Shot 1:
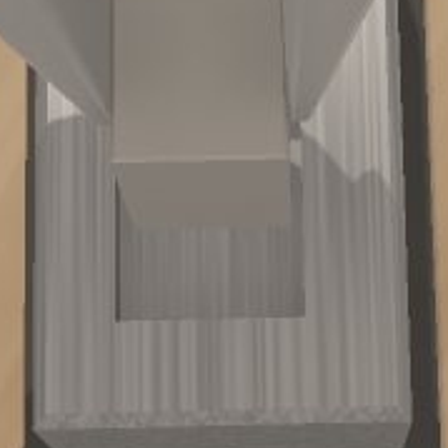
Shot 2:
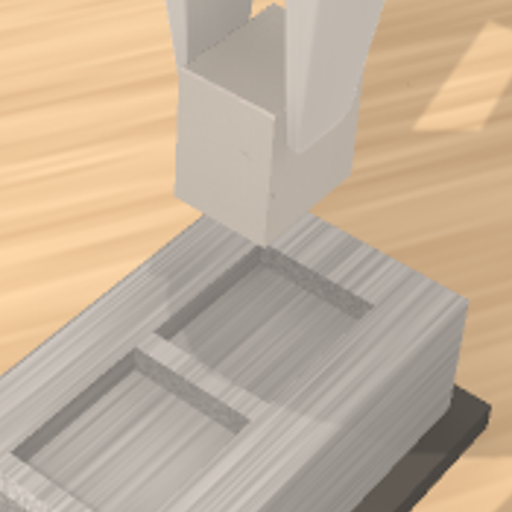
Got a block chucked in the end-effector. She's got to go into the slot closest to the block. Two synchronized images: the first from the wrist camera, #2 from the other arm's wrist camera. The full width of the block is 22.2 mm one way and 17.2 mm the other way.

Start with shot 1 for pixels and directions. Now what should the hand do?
It's lined up and straight, so guide it straight in.
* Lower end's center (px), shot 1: (212, 132)
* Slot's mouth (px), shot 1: (209, 208)
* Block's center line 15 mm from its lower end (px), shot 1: (204, 85)
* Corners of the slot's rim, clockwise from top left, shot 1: (114, 101), (300, 97), (305, 316), (115, 321)
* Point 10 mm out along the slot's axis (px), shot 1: (204, 184)
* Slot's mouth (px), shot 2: (265, 318)
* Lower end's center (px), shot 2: (263, 187)
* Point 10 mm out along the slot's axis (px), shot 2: (269, 274)
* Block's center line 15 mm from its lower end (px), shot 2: (269, 111)
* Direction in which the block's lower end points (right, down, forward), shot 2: [-0.04, 0.78, 0.62]
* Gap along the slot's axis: 0.0277 m
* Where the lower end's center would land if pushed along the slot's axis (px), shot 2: (253, 315)
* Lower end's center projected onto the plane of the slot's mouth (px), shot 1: (224, 202)
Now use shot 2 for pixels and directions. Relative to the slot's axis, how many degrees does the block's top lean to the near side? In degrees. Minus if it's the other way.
0
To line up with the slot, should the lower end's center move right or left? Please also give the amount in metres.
0.0020 m right
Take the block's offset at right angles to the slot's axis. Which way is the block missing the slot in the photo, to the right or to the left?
It's missing it to the left.
